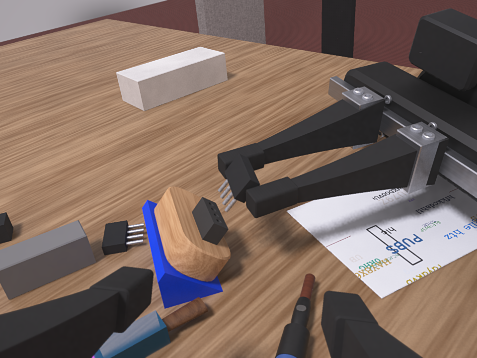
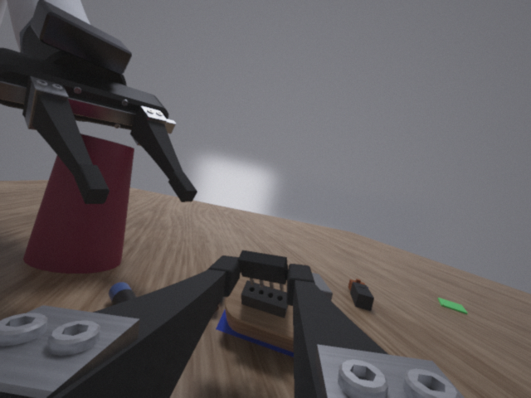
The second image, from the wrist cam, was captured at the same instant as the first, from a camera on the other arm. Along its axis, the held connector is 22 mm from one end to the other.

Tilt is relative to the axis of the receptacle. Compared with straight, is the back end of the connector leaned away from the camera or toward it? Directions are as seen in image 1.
Toward the camera
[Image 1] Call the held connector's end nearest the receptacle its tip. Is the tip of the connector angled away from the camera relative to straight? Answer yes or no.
yes
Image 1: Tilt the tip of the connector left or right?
Right
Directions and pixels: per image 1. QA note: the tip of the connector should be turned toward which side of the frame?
Right
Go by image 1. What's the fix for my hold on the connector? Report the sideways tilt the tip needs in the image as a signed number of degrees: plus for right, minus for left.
4°
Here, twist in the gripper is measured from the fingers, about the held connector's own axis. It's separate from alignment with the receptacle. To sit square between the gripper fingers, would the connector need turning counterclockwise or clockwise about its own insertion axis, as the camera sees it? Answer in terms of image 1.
Counterclockwise
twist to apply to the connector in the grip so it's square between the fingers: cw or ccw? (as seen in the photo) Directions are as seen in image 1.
ccw
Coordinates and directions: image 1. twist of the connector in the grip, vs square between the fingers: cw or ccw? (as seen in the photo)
cw
